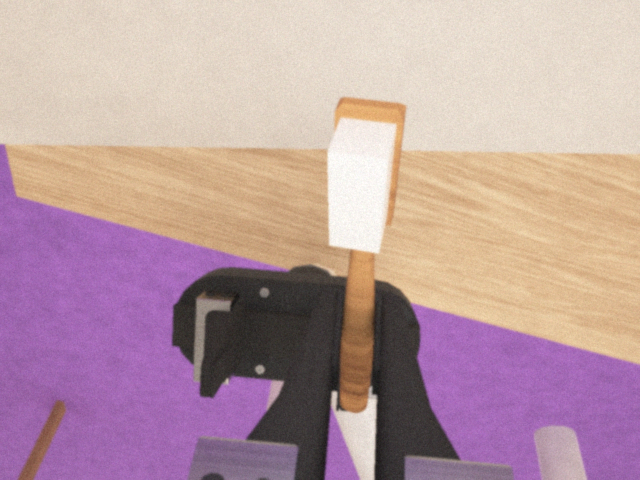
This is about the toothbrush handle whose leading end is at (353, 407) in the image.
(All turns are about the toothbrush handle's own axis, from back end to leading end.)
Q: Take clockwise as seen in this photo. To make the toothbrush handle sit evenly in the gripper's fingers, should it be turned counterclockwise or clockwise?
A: counterclockwise
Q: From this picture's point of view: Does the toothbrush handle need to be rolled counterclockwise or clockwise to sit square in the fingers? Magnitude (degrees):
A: 8° counterclockwise
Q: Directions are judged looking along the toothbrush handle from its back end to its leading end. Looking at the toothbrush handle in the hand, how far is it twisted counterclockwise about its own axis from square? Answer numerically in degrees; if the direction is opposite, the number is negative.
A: -8
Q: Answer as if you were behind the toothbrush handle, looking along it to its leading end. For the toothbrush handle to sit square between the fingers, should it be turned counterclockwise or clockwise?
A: counterclockwise
